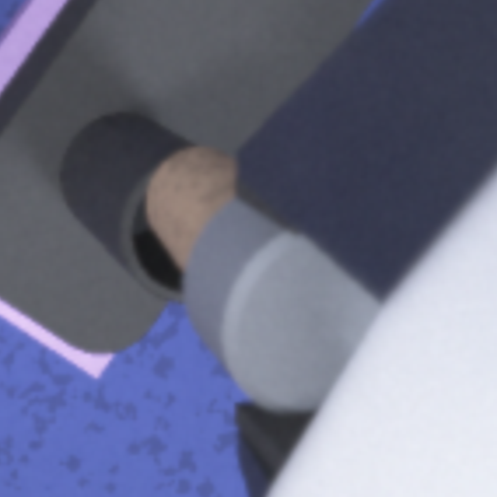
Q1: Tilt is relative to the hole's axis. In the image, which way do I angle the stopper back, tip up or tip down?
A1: Tip down

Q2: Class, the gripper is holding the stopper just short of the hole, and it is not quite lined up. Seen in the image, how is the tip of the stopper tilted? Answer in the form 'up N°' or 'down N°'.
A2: up 9°

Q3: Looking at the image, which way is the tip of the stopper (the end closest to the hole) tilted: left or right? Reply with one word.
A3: left

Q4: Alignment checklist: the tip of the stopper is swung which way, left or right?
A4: left

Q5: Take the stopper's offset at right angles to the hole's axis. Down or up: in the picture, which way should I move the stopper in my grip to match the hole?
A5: down

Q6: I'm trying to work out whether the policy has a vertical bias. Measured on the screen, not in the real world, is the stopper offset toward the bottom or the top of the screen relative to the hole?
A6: Top

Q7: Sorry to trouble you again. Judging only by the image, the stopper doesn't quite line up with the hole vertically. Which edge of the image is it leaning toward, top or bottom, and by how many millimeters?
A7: Top, 4.1 mm
